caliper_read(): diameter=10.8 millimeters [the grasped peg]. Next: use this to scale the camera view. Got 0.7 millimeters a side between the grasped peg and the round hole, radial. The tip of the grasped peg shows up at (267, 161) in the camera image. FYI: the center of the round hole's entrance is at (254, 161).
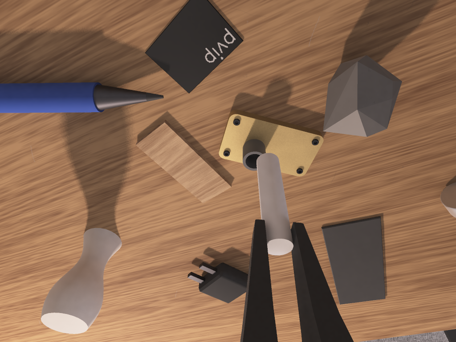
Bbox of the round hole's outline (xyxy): [245, 154, 263, 168]
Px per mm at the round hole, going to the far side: 1.2
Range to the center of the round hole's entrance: 20.1 cm
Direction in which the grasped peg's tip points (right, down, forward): [0.01, -0.68, 0.74]
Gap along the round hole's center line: 44.9 mm
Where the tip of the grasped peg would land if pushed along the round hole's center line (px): (262, 116)

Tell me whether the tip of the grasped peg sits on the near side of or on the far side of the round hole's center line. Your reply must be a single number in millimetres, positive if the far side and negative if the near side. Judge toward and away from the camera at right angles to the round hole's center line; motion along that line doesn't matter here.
-32.8

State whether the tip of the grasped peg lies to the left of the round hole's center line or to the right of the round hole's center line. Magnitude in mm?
7.2 mm right

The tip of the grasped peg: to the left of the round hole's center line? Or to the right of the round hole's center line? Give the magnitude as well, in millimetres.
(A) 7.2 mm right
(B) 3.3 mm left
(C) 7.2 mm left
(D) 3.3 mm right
A

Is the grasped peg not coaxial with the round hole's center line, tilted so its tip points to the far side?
No

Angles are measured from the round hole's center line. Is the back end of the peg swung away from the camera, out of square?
Yes
